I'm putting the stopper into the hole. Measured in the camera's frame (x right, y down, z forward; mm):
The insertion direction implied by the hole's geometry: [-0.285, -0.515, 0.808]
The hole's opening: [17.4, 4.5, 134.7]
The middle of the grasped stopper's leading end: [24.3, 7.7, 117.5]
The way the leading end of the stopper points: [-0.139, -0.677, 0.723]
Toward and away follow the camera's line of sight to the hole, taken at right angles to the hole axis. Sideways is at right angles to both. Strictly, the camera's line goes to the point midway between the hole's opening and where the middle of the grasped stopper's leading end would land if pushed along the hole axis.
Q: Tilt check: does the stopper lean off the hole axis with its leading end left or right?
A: Right
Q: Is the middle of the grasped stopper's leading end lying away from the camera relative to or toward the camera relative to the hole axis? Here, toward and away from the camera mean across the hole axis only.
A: Toward
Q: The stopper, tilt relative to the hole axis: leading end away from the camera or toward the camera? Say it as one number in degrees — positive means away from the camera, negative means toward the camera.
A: -4
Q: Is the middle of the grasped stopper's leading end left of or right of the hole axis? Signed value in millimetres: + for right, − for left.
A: 5.4
